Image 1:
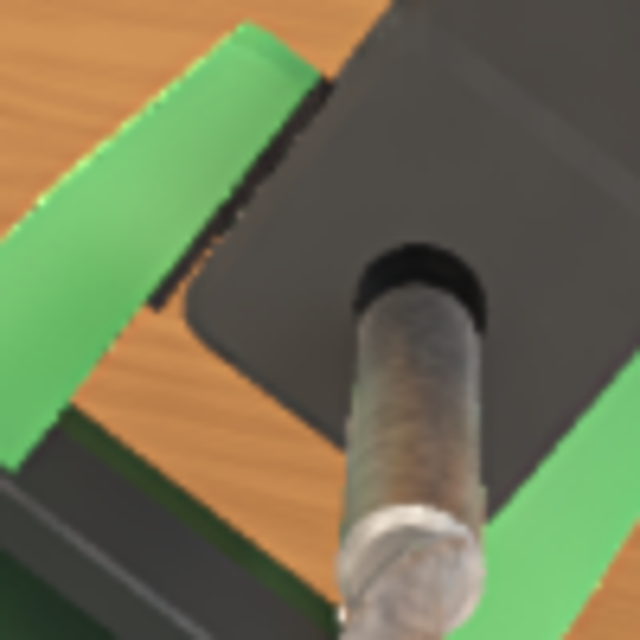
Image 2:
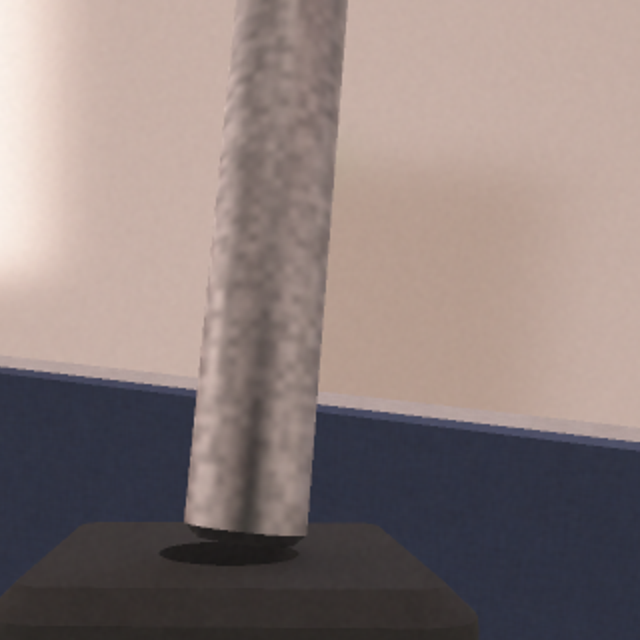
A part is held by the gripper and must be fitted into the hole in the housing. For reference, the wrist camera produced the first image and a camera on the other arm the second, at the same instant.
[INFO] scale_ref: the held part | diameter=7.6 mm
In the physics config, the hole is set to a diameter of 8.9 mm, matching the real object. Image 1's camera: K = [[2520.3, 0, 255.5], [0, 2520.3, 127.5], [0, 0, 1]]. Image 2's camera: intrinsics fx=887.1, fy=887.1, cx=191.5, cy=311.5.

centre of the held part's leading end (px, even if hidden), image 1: (417, 337)
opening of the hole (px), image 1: (420, 308)
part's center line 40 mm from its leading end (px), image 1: (409, 608)
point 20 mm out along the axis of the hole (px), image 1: (374, 418)
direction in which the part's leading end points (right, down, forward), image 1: [0.07, -0.26, 0.96]
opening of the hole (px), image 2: (228, 552)
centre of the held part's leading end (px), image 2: (244, 540)
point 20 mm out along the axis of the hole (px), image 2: (226, 241)
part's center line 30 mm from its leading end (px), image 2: (284, 85)
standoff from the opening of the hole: 1 mm
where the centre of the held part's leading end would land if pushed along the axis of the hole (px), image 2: (244, 556)
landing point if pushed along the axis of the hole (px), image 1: (419, 332)

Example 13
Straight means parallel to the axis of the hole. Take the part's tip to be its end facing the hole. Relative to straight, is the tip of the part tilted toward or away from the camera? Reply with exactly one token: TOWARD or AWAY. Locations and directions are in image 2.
TOWARD

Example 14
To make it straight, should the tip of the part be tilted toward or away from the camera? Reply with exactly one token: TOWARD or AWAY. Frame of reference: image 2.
AWAY

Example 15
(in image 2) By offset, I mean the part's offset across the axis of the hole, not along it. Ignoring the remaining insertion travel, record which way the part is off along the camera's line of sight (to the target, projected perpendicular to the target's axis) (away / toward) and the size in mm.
Toward, 1 mm

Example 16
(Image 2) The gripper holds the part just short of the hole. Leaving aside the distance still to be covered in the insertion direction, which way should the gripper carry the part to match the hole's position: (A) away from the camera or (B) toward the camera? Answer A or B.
A

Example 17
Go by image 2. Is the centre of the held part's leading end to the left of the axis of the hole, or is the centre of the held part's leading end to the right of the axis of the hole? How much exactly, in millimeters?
right, 1 mm

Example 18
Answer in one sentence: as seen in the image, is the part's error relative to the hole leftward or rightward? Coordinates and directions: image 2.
Its error is rightward.

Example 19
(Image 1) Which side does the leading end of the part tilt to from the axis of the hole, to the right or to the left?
left

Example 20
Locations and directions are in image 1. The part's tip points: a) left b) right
a
